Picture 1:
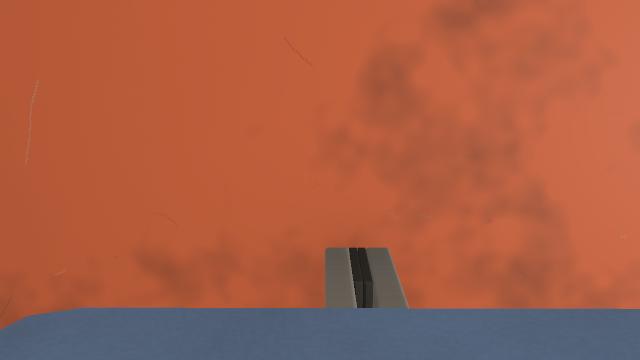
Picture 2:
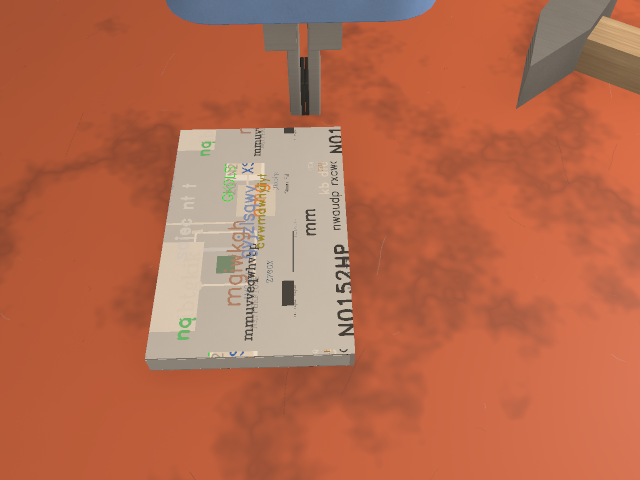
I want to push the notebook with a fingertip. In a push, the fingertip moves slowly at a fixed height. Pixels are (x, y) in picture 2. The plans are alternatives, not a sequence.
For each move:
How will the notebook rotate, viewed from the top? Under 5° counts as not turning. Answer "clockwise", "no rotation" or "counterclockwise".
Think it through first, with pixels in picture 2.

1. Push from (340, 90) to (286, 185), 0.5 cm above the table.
Center of mass: (257, 233)
The line of the push goes through the center of mass.
That leaves almost no lever to turn it.
Answer: no rotation

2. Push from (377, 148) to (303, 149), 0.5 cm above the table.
Center of mass: (257, 233)
Looking along the push, its line passes 5.8 cm right of the center of mass.
Pushing on the right turns it counterclockwise.
Answer: counterclockwise

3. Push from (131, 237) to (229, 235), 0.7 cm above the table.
Center of mass: (257, 233)
Looking along the push, its line passes 0.1 cm right of the center of mass.
That leaves almost no lever to turn it.
Answer: no rotation
